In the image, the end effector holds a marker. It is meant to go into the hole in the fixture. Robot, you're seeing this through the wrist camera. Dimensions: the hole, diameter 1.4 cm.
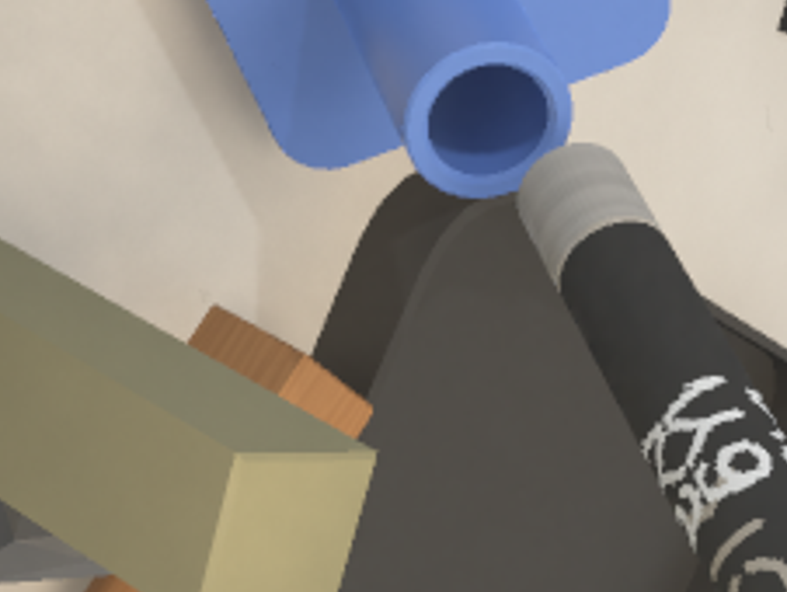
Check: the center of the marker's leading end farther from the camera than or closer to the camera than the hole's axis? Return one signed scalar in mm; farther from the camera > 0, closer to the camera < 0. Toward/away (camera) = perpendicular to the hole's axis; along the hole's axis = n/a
6.4
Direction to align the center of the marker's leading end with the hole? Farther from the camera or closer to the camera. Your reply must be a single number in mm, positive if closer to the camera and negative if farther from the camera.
6.4
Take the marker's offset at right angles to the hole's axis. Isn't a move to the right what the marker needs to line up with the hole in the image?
No
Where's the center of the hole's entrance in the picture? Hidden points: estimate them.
(491, 125)
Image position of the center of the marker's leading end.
(570, 187)
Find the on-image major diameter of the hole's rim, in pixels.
124 px
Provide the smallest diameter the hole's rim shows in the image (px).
106 px
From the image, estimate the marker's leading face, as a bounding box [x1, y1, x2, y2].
[523, 144, 615, 228]
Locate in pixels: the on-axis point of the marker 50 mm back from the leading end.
(745, 503)
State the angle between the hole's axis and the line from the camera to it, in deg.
38°
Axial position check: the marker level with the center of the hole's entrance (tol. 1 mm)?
No
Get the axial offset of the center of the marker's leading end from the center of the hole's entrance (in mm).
7.4 mm
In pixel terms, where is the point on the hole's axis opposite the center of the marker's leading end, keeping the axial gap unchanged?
(512, 166)
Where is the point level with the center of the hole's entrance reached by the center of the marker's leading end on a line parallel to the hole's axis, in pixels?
(548, 148)
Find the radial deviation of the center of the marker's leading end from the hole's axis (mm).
7.8 mm
